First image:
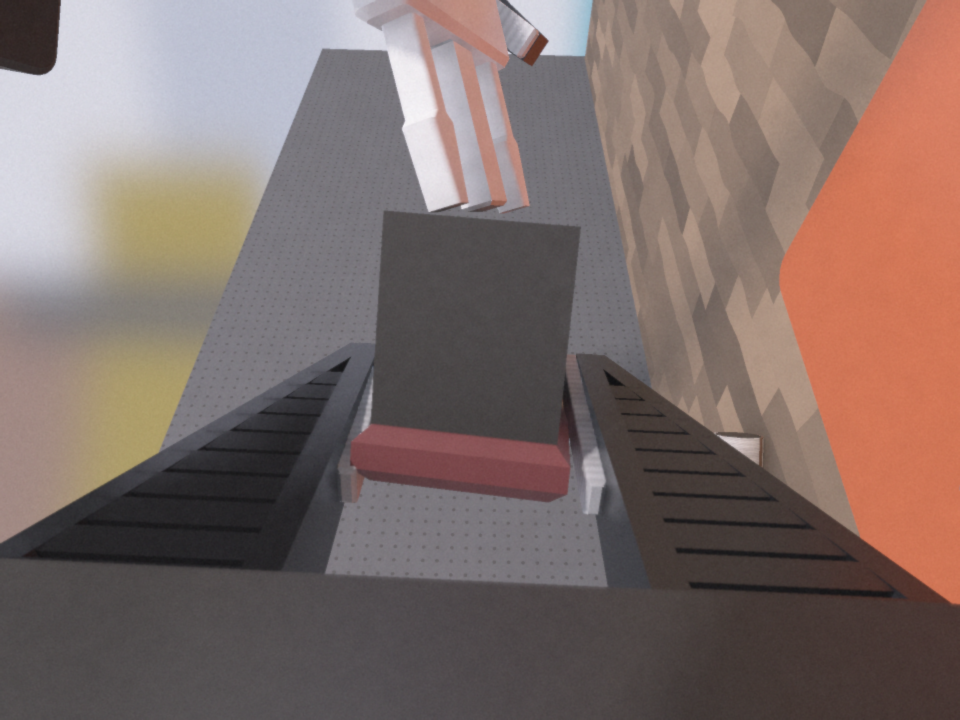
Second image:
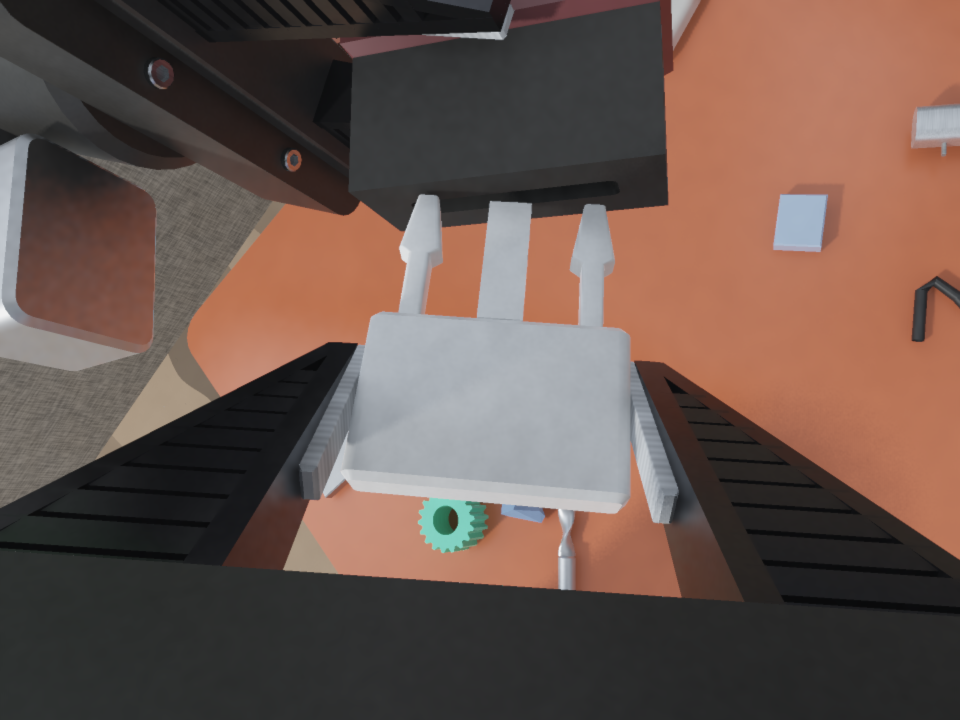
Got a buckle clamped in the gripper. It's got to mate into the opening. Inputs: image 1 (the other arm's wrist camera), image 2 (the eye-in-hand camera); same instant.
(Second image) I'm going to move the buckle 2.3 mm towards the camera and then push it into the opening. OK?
Not yet. That move goes the wrong way. Tilt the buckle's rear end 5° right and 19° away from the camera, pivoting on its leading end. Roll it 14° counterclockwise, as seen from its rear end. Shift the buckle 2.3 mm away from the camera. Then slide it straight in.
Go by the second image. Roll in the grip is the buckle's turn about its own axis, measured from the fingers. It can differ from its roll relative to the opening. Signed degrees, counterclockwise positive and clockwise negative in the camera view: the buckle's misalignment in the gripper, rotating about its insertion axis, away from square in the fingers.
2°
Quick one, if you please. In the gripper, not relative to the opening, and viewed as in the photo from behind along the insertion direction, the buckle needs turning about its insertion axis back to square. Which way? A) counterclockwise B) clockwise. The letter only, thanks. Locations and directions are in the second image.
B
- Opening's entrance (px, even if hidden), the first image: (500, 228)
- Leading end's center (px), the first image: (485, 208)
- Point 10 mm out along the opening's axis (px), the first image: (507, 150)
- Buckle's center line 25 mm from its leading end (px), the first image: (438, 16)
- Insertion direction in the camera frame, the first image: [-0.09, 0.98, 0.16]
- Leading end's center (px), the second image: (511, 208)
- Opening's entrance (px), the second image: (512, 198)
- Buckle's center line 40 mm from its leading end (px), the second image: (486, 462)
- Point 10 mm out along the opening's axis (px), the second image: (512, 261)
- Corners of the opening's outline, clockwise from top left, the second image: (408, 203), (616, 180), (620, 194), (422, 215)
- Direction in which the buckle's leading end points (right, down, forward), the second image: [0.10, -0.89, 0.44]
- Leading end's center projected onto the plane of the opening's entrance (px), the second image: (510, 193)
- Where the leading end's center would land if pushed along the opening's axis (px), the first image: (484, 227)
